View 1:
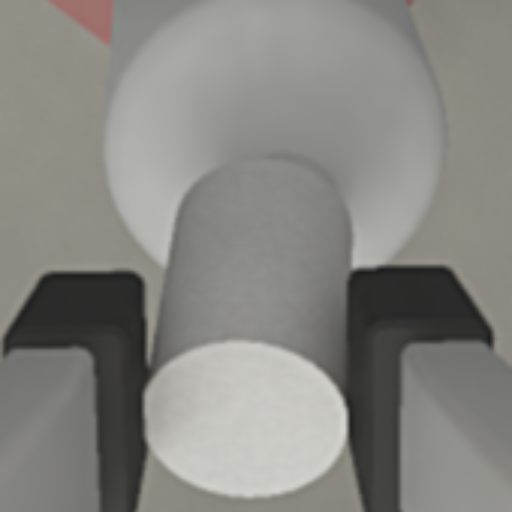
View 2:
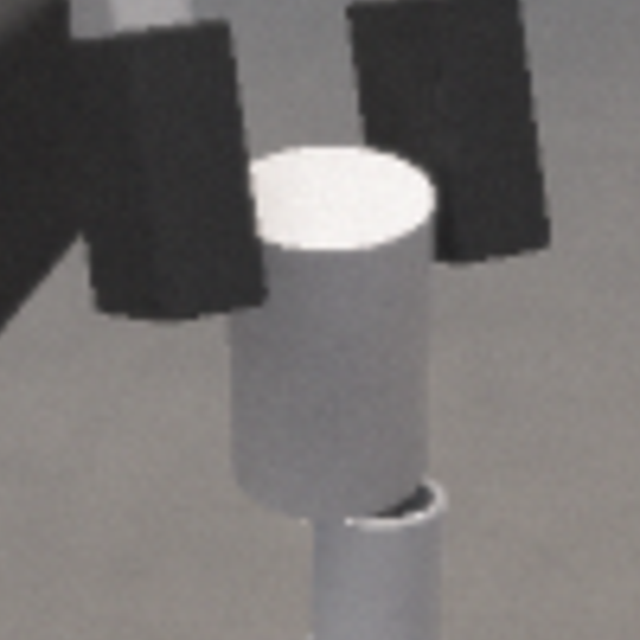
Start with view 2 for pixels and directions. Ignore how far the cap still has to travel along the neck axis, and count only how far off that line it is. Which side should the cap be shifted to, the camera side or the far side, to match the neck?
The camera side, 2.2 mm.
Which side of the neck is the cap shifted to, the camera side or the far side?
The far side, 2.2 mm.
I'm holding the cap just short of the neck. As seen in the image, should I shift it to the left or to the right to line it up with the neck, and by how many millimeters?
To the right, 4.1 mm
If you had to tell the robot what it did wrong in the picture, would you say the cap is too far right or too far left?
I'd say it's too far left.
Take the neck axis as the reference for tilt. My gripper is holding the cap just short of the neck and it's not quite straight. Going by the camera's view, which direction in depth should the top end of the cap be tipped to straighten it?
Away from the camera
